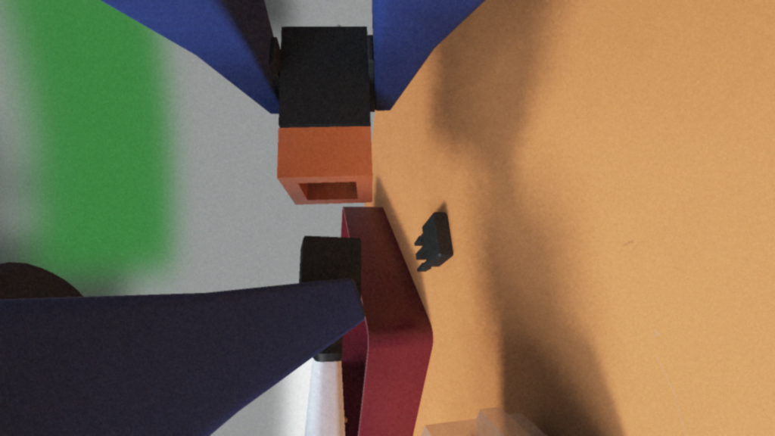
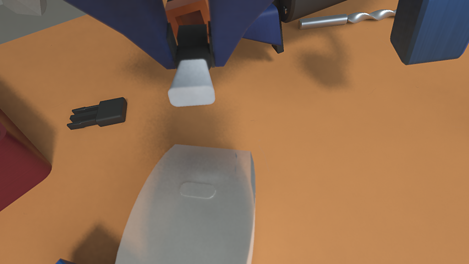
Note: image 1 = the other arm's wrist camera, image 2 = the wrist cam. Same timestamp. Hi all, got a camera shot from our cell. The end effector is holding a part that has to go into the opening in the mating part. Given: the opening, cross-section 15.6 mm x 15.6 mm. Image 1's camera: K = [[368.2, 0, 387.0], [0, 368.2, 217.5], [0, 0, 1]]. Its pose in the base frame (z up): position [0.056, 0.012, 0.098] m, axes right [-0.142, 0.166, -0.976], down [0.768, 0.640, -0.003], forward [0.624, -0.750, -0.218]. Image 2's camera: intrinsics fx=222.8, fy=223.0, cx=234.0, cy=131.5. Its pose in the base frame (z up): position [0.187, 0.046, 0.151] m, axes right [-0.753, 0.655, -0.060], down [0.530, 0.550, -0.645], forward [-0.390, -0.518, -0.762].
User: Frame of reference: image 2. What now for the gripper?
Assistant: Swing the part's tail end 2° away from the camera, pivoting on its tip. Turn it 13° counterclockwise, as seen from its tail end. Move the part 2 mm left and 1 mm away from the camera. Then push it straight in.

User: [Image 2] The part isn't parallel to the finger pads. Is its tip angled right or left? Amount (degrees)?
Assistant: left, 1°

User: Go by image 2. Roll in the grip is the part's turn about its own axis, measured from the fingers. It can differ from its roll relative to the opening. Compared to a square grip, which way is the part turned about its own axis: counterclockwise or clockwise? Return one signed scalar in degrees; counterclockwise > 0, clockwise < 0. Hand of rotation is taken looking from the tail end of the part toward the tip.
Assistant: 0

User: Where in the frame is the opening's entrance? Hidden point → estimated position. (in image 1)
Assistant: (330, 191)

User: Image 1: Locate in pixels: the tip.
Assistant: (329, 242)

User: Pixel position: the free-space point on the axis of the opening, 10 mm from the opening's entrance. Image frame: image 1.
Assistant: (330, 225)

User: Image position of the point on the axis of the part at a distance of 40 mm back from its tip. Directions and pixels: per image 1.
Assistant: (325, 401)

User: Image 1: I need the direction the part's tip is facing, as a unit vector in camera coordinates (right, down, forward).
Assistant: [-0.01, -0.96, 0.26]

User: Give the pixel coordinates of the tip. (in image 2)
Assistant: (194, 37)

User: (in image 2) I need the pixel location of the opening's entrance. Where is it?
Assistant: (192, 26)

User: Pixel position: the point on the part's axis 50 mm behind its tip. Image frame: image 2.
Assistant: (192, 92)

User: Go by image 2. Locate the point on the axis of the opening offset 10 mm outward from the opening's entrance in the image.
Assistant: (191, 34)

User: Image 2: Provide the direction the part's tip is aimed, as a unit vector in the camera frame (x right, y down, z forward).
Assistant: [-0.10, -0.73, 0.68]

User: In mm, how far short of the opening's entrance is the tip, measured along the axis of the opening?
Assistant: 15 mm

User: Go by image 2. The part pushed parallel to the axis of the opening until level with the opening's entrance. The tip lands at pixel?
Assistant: (195, 25)

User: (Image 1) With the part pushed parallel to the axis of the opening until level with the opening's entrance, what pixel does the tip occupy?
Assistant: (329, 189)

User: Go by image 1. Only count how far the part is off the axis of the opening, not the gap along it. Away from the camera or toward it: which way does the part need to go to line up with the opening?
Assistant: away

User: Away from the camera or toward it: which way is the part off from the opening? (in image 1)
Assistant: toward

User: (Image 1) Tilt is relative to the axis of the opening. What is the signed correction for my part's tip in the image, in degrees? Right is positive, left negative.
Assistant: -2°
